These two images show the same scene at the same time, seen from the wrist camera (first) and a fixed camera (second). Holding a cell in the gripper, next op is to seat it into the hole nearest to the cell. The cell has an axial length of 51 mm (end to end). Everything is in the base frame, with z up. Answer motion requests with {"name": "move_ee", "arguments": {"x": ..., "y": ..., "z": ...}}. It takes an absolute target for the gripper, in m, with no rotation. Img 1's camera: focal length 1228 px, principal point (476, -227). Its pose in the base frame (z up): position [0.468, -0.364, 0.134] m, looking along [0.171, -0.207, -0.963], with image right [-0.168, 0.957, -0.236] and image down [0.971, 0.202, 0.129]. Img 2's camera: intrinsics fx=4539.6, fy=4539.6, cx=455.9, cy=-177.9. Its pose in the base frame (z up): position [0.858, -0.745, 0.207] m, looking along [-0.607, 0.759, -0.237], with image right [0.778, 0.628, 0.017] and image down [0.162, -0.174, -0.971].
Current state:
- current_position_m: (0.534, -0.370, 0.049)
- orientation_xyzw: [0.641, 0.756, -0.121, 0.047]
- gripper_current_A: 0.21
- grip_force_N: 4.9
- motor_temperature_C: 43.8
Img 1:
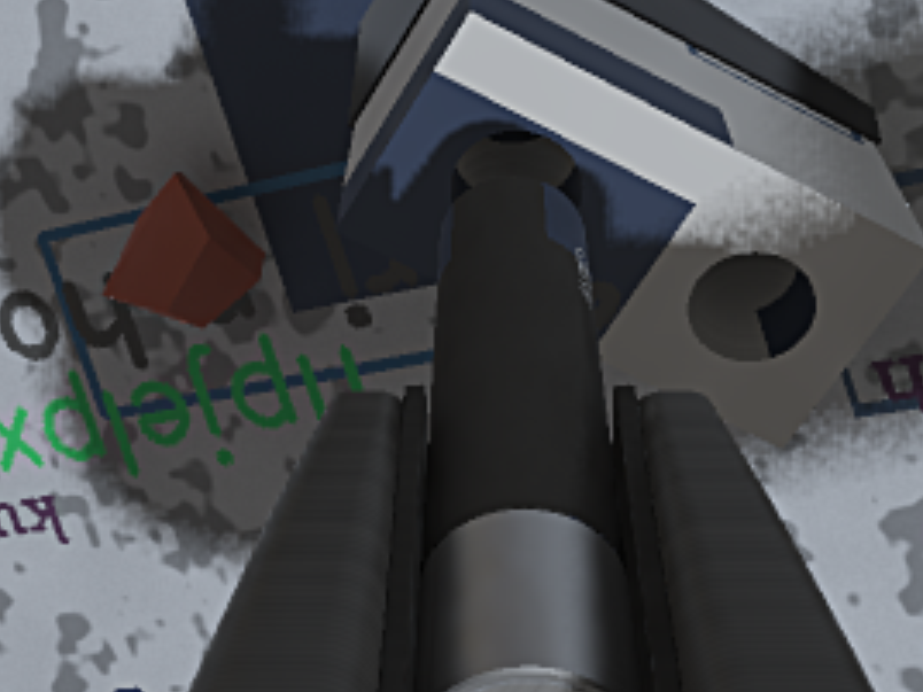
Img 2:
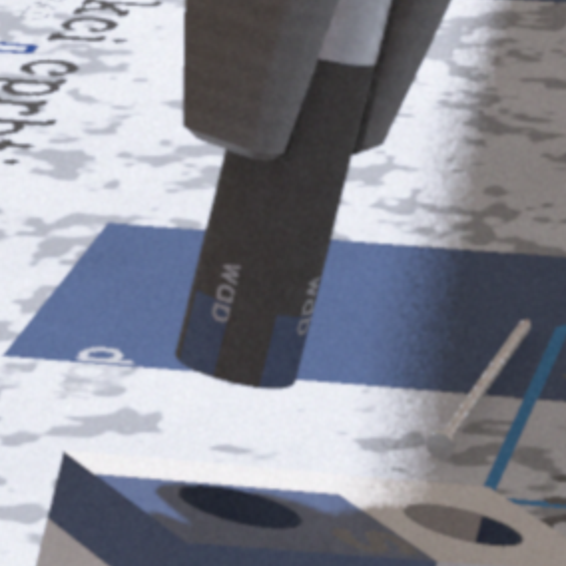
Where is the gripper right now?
(0.534, -0.370, 0.049)
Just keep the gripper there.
{"name": "move_ee", "arguments": {"x": 0.534, "y": -0.370, "z": 0.049}}
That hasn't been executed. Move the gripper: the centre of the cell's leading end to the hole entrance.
{"name": "move_ee", "arguments": {"x": 0.537, "y": -0.372, "z": 0.034}}
